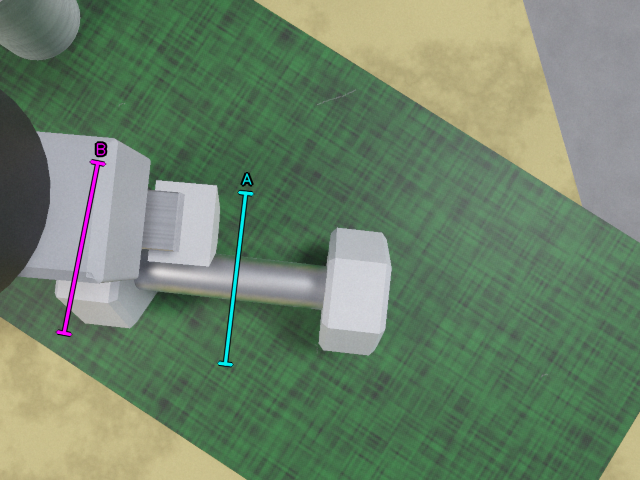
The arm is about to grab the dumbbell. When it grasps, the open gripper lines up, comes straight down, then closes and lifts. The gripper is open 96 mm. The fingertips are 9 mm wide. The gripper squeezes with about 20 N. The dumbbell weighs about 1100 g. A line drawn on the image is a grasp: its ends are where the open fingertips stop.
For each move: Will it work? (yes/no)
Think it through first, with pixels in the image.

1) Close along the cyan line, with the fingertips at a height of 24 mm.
Open fingertips: (225, 363) and (245, 193)
Way in: clear.
The fingers overlap it by 18 mm from their tips.
Width at the pads: 23 mm
Once gripped, the pads press on it head-on.
Weight: about 1100 g
Center of mass: (234, 277), 1 mm horizontally from the middle of where it's gripped
The pads can hold that.
Answer: yes
